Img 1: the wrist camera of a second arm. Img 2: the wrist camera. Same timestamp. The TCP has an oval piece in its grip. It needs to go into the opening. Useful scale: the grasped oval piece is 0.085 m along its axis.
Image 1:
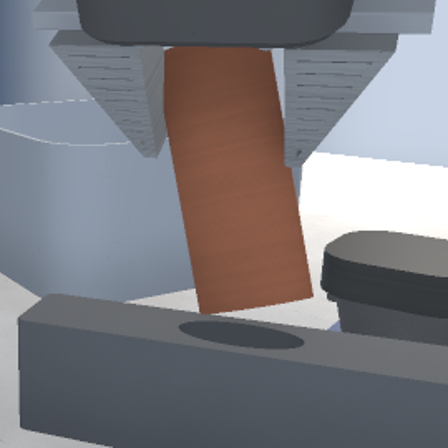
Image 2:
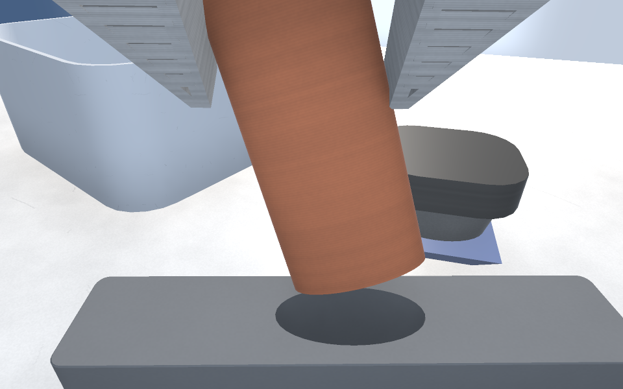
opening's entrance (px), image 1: (240, 334)
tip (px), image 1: (255, 305)
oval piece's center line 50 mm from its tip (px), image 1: (228, 151)
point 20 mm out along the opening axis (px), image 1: (244, 274)
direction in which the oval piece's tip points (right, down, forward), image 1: [0.19, 0.98, 0.05]
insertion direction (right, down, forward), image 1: [0.00, 0.94, 0.35]
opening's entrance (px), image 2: (350, 314)
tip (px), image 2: (358, 271)
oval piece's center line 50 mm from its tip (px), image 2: (308, 90)
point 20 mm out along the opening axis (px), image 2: (356, 255)
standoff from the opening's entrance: 7.2 mm
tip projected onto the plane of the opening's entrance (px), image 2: (356, 290)
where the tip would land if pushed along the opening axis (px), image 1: (253, 326)

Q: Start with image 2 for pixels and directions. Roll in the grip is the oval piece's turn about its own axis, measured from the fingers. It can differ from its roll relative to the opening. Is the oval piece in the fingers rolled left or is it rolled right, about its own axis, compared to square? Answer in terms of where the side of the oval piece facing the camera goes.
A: left

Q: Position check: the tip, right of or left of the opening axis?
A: right

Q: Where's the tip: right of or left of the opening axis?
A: right

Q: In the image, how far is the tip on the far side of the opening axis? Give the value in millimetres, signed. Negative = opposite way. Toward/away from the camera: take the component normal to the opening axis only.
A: +8.9

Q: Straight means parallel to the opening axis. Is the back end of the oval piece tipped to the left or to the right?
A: left

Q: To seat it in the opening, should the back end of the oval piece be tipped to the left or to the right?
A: right

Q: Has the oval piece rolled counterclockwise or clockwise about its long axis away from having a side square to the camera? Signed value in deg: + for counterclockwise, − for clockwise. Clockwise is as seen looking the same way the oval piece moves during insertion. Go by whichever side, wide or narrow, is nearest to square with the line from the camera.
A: -2.1

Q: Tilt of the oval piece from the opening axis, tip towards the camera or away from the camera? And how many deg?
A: towards, 8.9°

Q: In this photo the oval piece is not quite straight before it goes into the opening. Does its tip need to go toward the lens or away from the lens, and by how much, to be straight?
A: Away from the lens, 8.9°

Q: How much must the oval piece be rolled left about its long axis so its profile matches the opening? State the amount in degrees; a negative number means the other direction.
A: 0.0

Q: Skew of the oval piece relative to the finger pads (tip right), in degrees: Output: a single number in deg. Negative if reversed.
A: +16.5

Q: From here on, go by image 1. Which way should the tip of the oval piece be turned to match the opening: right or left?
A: Left
